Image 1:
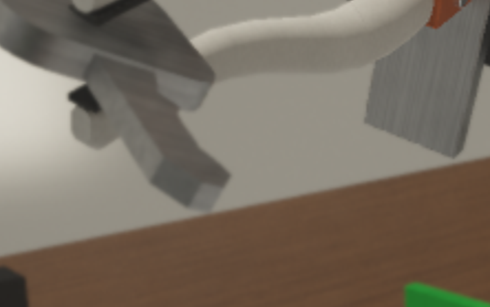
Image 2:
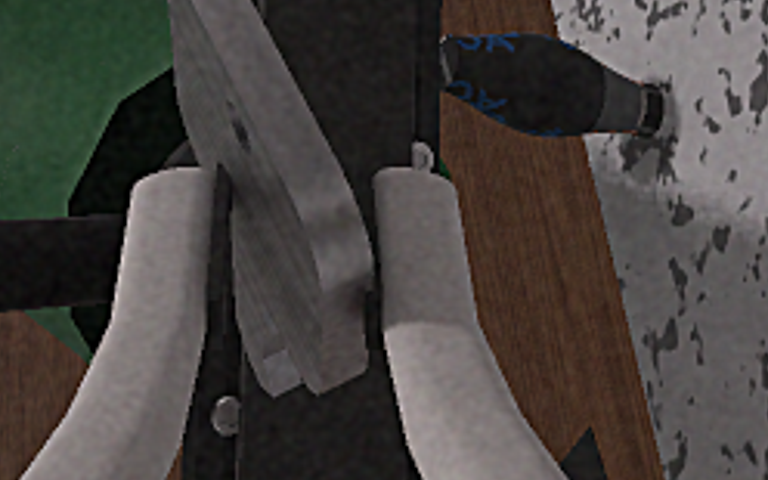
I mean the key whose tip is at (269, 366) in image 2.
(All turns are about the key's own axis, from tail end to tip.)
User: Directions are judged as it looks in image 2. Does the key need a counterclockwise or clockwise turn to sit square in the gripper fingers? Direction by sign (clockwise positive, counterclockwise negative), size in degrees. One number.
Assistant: +26
